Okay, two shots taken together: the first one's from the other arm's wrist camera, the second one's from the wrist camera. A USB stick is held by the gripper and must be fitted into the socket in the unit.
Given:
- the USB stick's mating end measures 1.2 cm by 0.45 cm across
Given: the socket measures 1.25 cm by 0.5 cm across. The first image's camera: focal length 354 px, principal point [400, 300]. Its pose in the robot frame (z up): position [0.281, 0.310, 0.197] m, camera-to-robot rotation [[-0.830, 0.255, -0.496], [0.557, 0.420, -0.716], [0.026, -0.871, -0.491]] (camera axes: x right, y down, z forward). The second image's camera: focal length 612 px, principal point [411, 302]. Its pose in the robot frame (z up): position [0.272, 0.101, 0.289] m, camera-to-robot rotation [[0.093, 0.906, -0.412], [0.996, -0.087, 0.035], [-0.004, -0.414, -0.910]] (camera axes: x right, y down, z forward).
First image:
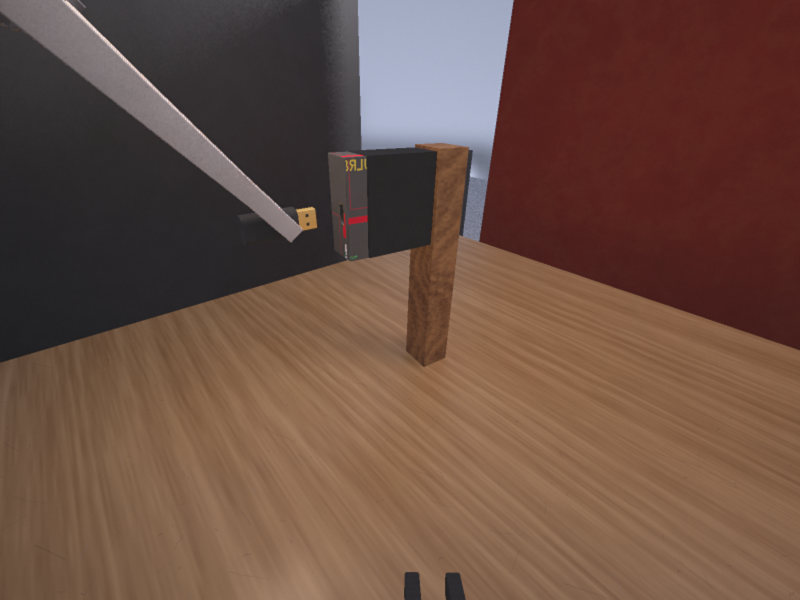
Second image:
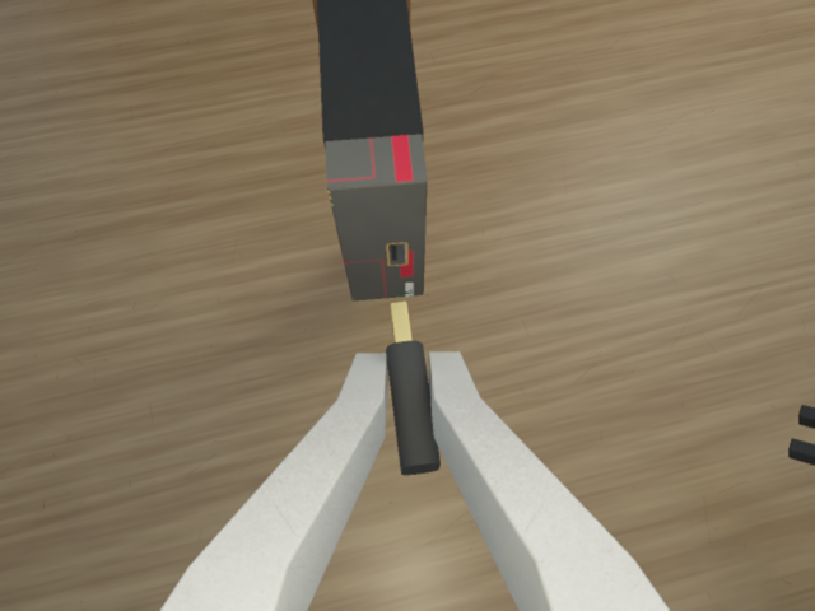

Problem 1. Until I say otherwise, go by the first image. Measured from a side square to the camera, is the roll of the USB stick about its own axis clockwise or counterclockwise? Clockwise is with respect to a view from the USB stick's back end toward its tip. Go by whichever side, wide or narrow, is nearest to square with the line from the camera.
Clockwise

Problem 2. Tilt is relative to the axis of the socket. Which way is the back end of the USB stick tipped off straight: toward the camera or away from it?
The back end is tipped toward the camera.

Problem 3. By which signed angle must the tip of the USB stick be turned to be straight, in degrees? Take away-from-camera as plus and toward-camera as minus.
-2°

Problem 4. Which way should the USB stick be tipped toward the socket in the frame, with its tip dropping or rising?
dropping

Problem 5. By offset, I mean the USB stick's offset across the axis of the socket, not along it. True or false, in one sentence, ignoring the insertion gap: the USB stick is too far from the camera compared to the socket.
True, it is too far from the camera.

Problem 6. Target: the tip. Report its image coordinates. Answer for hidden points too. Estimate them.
[314, 217]

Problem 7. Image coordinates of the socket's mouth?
[341, 214]

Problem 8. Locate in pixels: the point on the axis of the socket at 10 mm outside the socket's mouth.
[327, 216]

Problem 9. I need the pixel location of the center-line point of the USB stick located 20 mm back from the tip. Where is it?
[283, 223]

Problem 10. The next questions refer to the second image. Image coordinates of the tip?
[398, 310]

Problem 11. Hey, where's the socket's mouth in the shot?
[397, 254]

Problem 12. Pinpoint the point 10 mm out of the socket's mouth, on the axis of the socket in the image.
[400, 285]

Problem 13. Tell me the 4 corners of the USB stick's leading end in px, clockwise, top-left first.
[389, 302], [406, 300], [406, 317], [391, 319]

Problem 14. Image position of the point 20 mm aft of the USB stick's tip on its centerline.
[408, 379]

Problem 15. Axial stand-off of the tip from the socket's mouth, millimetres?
17.7 mm

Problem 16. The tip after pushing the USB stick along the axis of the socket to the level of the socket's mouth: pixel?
[393, 254]

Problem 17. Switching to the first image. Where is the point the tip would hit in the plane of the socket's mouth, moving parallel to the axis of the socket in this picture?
[341, 213]
